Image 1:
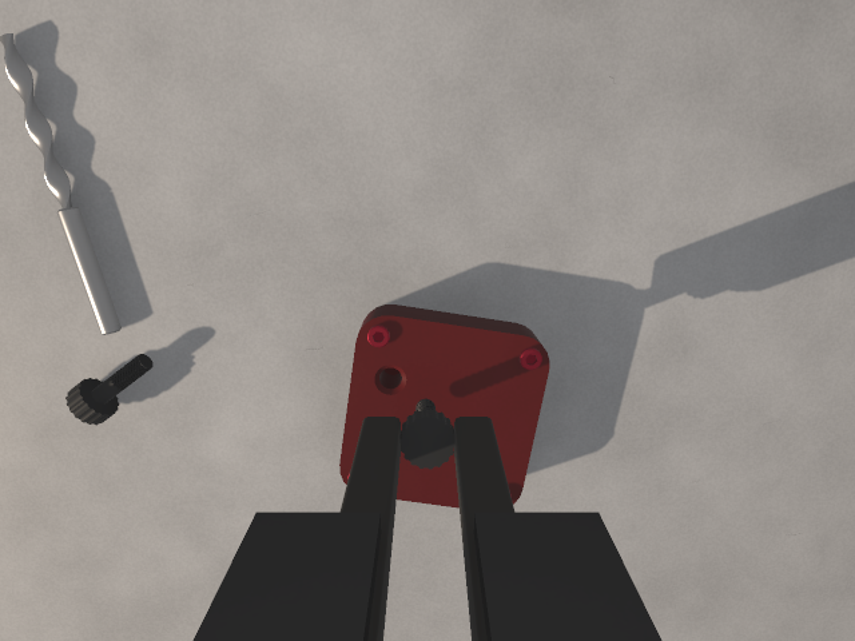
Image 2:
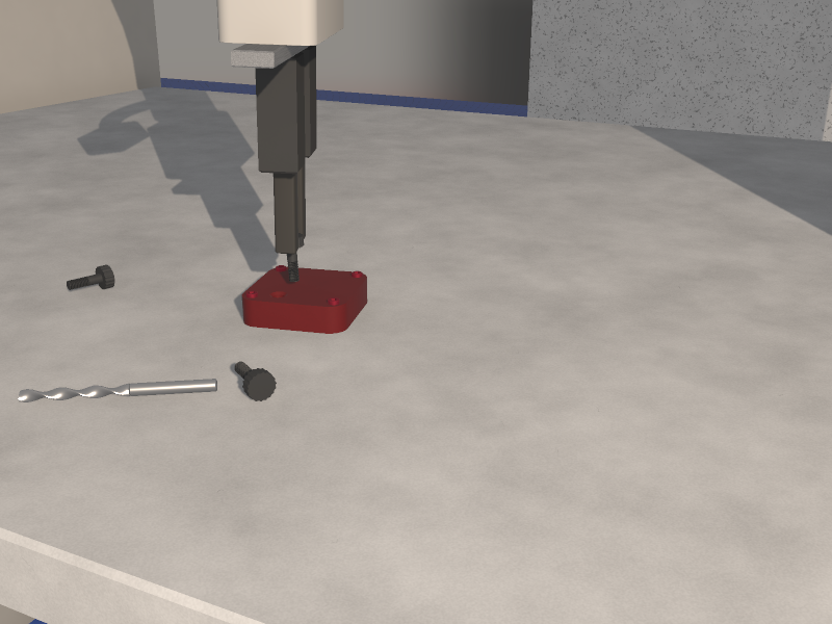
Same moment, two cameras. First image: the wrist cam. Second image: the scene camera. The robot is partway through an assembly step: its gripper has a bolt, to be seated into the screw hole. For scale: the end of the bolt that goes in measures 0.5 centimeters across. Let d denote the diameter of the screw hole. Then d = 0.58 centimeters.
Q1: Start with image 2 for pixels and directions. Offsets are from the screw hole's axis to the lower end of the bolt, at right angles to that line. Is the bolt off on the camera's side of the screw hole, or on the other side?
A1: the other side
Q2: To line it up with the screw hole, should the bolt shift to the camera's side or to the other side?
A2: the camera's side
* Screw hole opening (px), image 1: (390, 380)
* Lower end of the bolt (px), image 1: (425, 407)
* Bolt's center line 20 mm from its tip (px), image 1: (427, 440)
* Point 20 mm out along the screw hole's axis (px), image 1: (385, 411)
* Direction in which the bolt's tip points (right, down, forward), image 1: [-0.03, -0.19, 0.98]
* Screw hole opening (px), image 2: (278, 294)
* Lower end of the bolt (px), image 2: (294, 280)
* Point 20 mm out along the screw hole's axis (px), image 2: (276, 253)
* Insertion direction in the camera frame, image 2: [0.00, 0.93, 0.36]
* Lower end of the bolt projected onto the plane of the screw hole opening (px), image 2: (294, 288)
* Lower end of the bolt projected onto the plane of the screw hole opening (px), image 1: (425, 401)
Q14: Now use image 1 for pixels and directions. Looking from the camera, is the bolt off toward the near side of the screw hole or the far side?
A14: Far side
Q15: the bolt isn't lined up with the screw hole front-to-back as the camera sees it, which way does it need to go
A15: forward, toward the camera
